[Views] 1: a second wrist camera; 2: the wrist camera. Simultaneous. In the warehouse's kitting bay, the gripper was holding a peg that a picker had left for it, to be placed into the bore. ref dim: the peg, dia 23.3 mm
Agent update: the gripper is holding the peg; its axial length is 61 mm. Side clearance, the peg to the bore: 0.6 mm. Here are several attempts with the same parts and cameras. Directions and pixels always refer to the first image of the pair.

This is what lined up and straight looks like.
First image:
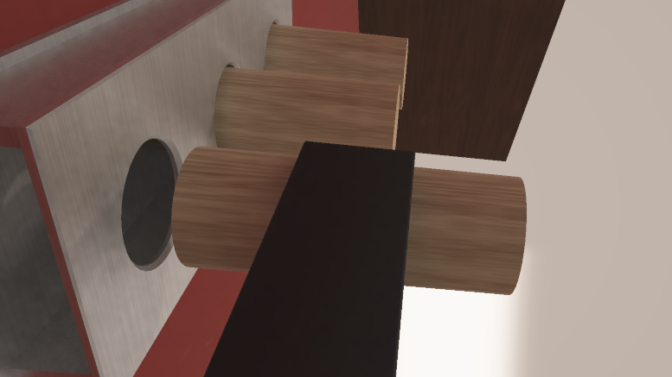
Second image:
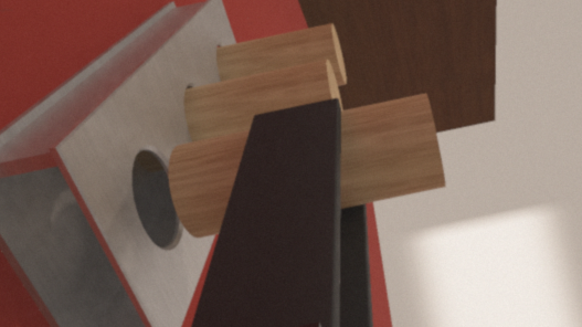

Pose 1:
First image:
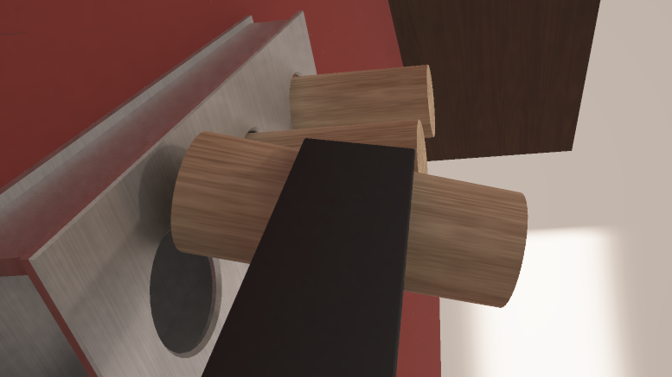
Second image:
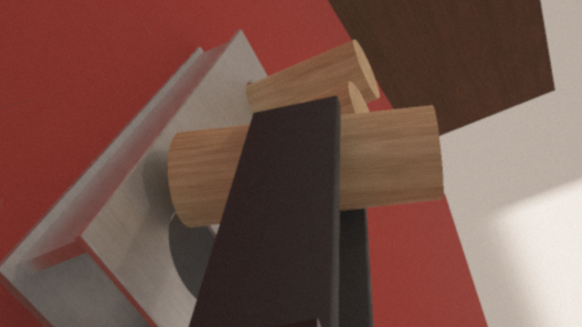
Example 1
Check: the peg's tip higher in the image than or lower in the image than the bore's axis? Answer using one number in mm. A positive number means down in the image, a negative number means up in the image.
-18.4
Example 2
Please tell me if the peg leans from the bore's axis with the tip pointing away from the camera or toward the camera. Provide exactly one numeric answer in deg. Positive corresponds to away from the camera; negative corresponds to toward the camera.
-11.2
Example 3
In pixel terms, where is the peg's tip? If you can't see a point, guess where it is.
(196, 191)
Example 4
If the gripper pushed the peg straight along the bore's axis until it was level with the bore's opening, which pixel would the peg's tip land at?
(177, 192)

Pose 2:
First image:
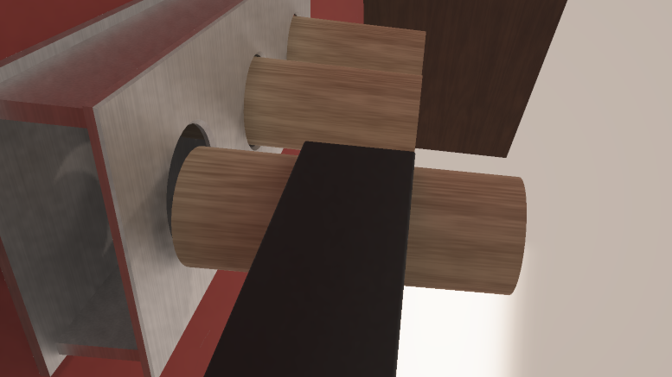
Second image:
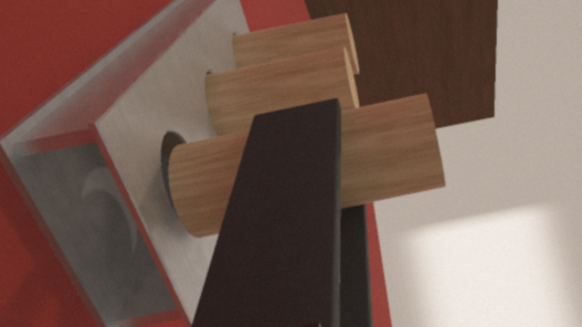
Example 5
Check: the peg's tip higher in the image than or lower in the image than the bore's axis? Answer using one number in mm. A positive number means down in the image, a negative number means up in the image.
+4.0
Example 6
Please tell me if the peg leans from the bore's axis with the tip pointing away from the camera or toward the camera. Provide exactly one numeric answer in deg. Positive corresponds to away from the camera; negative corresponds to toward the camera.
+0.4
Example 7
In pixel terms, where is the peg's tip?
(197, 206)
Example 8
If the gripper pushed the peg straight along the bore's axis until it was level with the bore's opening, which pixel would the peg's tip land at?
(186, 205)

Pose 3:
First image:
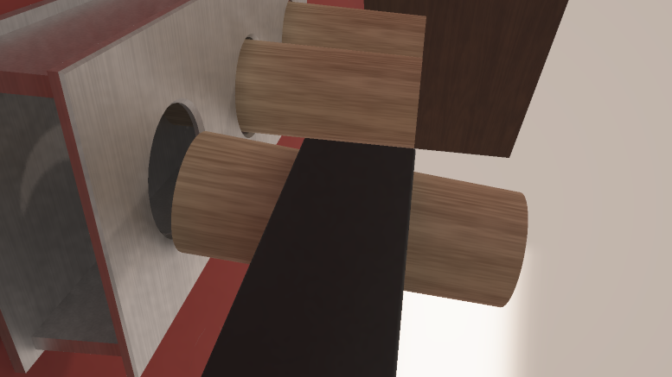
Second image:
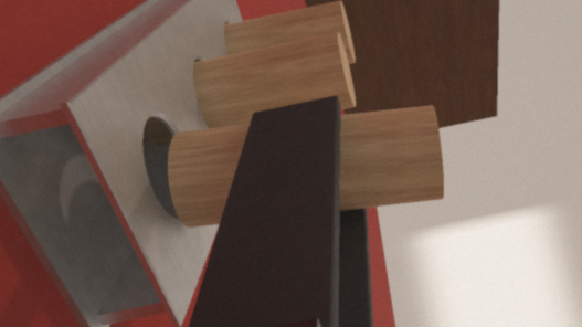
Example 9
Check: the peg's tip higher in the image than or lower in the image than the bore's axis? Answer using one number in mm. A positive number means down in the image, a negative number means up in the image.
+3.9
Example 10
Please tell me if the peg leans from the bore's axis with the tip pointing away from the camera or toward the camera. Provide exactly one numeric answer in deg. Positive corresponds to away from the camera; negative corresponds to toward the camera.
-3.4
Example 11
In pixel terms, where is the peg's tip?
(196, 191)
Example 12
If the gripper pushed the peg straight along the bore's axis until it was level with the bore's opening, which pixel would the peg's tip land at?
(182, 190)

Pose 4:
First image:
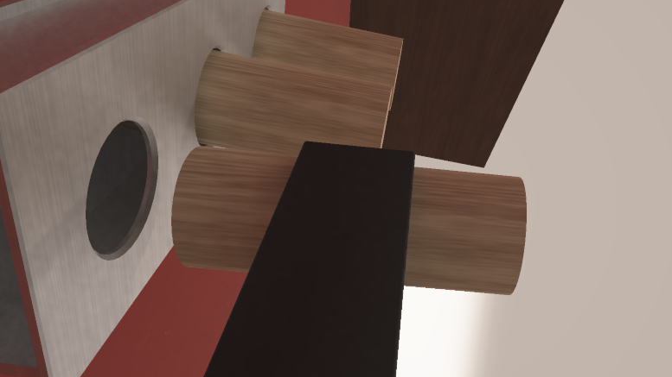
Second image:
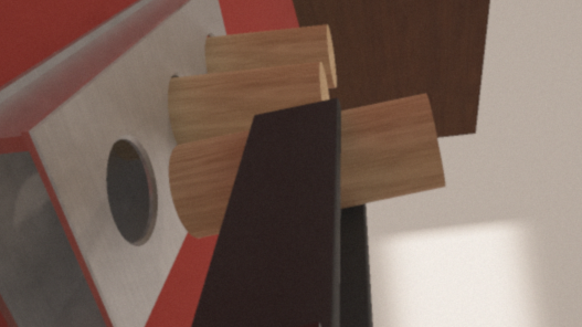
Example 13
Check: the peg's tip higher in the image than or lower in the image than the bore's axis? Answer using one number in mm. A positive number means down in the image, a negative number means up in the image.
+1.0
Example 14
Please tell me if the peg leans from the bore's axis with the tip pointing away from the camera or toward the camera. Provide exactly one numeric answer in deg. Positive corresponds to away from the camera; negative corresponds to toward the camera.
+3.1
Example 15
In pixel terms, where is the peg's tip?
(197, 206)
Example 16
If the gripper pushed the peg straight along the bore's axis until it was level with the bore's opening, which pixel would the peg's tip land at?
(139, 196)
